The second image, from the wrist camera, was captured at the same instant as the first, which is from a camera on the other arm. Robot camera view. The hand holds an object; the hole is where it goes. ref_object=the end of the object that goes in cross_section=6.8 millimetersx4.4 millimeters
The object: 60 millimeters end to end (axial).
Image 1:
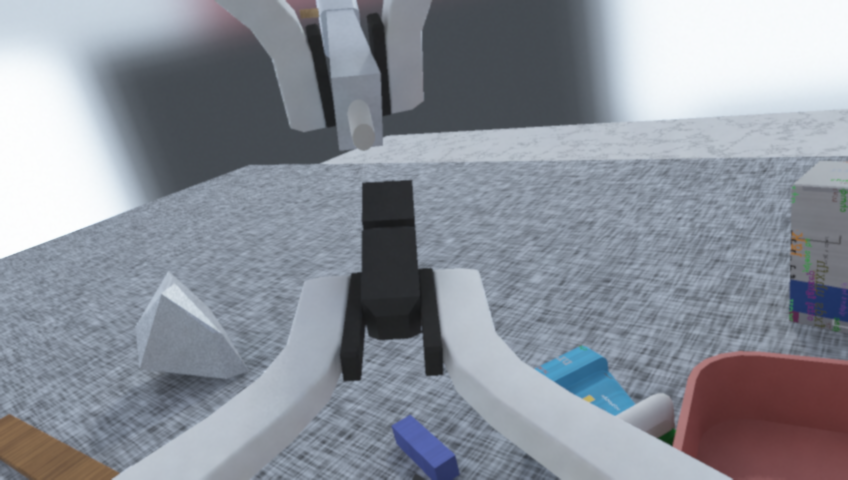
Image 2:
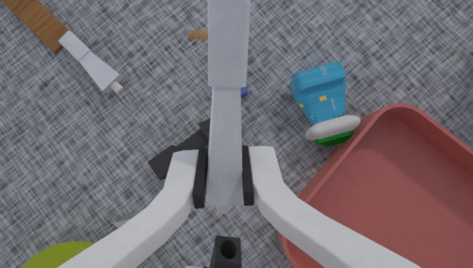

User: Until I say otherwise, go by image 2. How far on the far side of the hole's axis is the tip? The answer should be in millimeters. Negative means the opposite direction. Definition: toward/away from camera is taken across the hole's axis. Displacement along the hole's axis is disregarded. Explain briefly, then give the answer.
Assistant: Image 2: tip at [223, 206], hole at [228, 249]
Image 1: tip at [363, 137], hole at [389, 202]
Let g be the gap along the axis, d the offset away from image 2's camera, and s the offset to the right in image 2
s ≈ -4.3 mm
In image 2 it looks 10.7 mm out along the axis: 0.7 g + 0.72 d + 0.02 s = 10.7
In image 1 it looks 12.2 mm out along the axis: 0.75 g - 0.65 d + 0.13 s = 12.2
Solving: g = 16.3 mm, d = -0.8 mm
Answer: -0.8

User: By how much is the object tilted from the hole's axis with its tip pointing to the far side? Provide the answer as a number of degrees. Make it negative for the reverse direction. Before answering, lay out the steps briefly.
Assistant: If it were straight, the object would be seen about 51° from end-on
It's seen about 52° from end-on
Its tail end leans 52 - 51 = 1° to the far side, so its tip points to the near side
Answer: -1

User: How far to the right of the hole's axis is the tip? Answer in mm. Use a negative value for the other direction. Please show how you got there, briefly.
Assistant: Tip at [223, 206], hole at [228, 249]
Gap along the axis ≈ 16.4 mm
Pushed straight in, it lands at [214, 248]
Its miss has a component of 13.8 px left
Scale that way ≈ 3.21 px/mm
Offset = 13.8 / 3.21 = 4.3 mm
Answer: -4.3

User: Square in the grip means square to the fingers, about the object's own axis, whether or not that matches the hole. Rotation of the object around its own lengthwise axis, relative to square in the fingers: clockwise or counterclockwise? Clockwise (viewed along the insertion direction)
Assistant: counterclockwise

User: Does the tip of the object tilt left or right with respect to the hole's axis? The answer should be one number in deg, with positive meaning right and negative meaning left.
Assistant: 8

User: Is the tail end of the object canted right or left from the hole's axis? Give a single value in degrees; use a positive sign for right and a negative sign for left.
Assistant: -8
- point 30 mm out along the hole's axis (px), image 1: [385, 91]
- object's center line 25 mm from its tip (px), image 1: [348, 63]
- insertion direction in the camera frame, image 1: [0.06, 0.79, -0.61]
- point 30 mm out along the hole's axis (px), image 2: [247, 169]
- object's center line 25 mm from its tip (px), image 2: [224, 127]
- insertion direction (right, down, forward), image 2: [-0.18, 0.88, 0.44]
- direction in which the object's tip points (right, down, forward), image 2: [-0.04, 0.91, 0.42]
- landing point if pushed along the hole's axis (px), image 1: [363, 203]
